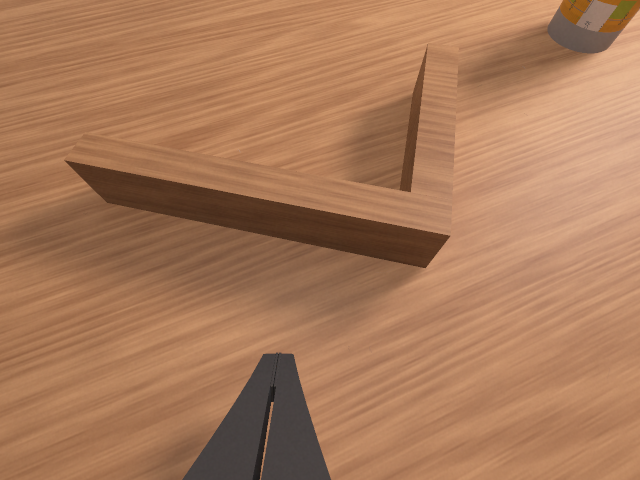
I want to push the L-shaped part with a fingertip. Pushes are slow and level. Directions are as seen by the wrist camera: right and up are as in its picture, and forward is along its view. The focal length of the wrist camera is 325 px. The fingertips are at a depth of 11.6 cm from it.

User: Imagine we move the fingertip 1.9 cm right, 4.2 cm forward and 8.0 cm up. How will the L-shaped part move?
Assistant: It slides along with almost no turn.

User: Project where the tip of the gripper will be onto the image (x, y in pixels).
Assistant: (330, 163)

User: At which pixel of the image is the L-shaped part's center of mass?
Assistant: (329, 173)

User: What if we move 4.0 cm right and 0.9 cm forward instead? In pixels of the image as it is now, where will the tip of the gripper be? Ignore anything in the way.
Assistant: (387, 350)

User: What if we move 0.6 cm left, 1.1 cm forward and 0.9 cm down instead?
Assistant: (268, 372)

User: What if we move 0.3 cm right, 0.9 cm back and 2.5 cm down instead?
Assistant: (283, 444)
